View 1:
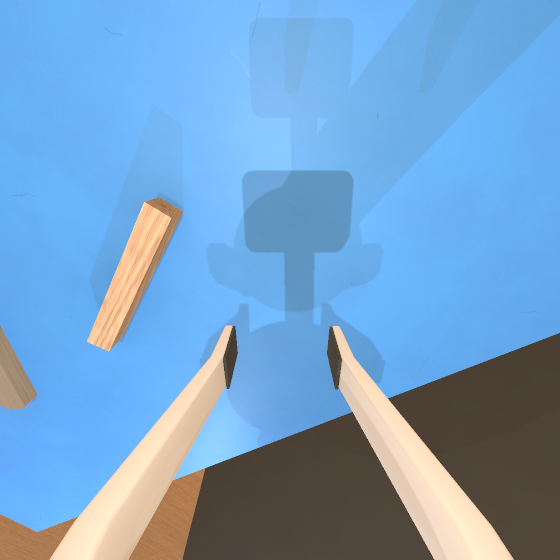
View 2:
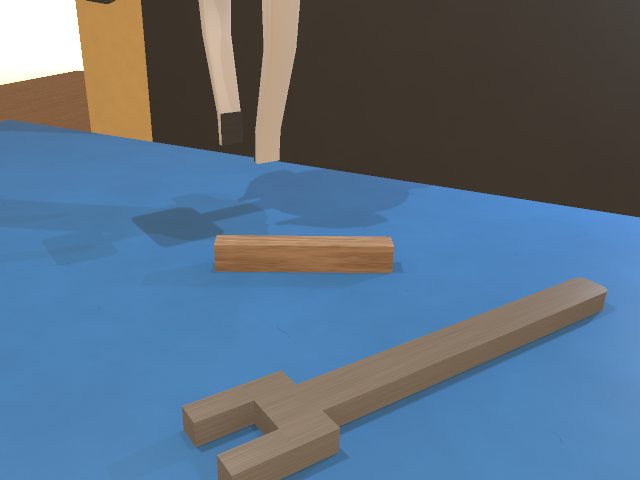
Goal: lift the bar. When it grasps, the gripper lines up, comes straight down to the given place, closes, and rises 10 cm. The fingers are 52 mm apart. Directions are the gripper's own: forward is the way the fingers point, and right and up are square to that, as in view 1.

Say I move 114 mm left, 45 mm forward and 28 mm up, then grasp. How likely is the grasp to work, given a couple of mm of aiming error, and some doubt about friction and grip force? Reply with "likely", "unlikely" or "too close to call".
unlikely
